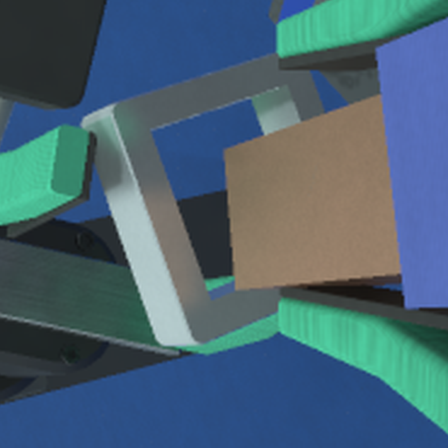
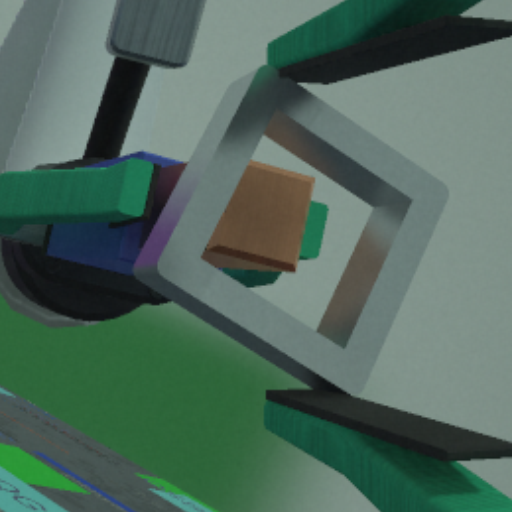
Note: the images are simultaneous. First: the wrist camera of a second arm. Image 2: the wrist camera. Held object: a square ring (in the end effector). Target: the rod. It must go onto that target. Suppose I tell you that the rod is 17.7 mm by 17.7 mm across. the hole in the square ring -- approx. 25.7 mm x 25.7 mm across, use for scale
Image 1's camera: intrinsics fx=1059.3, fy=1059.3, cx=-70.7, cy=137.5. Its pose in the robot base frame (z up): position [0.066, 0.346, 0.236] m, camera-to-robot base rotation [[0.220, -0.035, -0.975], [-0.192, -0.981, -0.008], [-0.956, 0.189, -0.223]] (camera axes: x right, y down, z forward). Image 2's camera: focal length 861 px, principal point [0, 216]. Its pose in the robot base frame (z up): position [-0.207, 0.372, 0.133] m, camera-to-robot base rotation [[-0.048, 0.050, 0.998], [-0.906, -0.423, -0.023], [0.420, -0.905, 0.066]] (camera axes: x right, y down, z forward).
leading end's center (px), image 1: [250, 188]
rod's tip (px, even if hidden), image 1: [286, 219]
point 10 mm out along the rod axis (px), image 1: [246, 227]
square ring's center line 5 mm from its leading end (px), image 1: [230, 193]
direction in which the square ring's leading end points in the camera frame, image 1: [0.32, -0.19, -0.93]
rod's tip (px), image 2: [265, 213]
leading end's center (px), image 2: [276, 234]
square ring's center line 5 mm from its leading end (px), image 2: [294, 230]
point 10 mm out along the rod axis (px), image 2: [295, 211]
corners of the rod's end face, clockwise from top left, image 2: [235, 161], [311, 182], [294, 264], [217, 244]
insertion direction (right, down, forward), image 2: [-0.20, 0.03, 0.98]
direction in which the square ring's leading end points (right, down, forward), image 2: [-0.23, 0.12, 0.97]
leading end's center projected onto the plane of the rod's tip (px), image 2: [225, 234]
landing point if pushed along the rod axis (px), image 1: [319, 169]
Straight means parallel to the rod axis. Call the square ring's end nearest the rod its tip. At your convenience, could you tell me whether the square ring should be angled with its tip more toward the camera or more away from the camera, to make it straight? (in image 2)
Away
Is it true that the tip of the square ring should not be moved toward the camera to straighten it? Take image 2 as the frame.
Yes
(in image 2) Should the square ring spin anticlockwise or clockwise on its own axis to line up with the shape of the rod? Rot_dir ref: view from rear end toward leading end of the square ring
anticlockwise
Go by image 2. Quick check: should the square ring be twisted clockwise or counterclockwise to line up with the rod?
counterclockwise
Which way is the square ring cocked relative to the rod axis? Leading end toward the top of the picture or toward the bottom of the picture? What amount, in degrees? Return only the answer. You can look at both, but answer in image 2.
5° down
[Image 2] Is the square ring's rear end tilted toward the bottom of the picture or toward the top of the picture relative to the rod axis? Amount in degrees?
5° up
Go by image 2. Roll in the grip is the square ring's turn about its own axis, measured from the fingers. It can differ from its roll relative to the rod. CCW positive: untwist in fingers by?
+31°
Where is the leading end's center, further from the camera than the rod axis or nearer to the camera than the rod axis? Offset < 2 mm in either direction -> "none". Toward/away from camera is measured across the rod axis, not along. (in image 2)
nearer
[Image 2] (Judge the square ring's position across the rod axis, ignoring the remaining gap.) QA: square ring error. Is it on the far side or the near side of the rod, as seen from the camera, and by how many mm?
Near side, 7.8 mm
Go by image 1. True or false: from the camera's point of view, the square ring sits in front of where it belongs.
False
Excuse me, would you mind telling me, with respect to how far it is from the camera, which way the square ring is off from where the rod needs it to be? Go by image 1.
Too far from the camera
